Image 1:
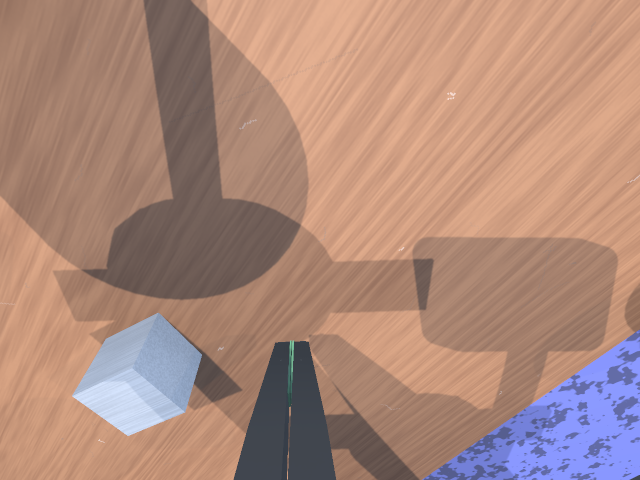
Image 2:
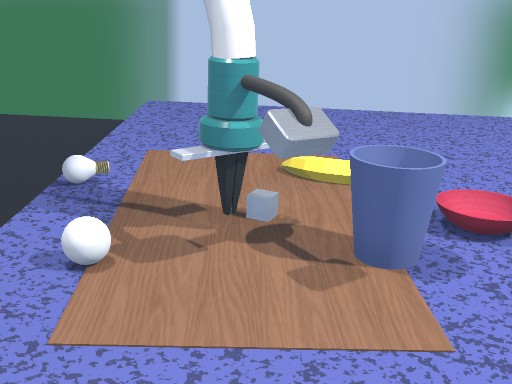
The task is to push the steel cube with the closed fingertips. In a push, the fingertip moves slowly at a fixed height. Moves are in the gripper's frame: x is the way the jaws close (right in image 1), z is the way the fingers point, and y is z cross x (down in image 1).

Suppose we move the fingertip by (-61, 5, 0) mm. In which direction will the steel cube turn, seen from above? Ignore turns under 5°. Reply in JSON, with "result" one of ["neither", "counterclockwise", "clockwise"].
{"result": "counterclockwise"}

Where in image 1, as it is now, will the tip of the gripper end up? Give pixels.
(117, 364)

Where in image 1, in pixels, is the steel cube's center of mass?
(143, 373)

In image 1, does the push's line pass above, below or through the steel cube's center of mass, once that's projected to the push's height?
Above it

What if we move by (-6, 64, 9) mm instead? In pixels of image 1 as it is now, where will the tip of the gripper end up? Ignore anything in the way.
(287, 436)

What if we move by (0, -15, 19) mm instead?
(291, 278)

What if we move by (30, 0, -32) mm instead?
(398, 430)

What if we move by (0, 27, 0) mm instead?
(296, 397)
